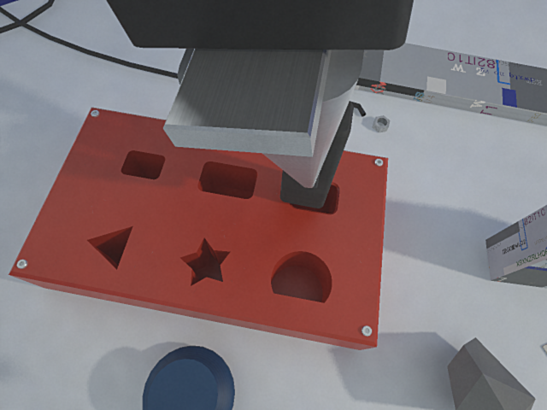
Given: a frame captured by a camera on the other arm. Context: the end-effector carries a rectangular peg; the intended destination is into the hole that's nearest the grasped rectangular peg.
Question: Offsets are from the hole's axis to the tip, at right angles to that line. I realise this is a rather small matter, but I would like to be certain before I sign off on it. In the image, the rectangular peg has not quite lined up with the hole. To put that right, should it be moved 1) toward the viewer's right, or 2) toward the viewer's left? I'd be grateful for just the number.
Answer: 1
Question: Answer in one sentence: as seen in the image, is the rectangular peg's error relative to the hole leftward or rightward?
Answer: Its error is leftward.
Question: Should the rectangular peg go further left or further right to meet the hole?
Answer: right
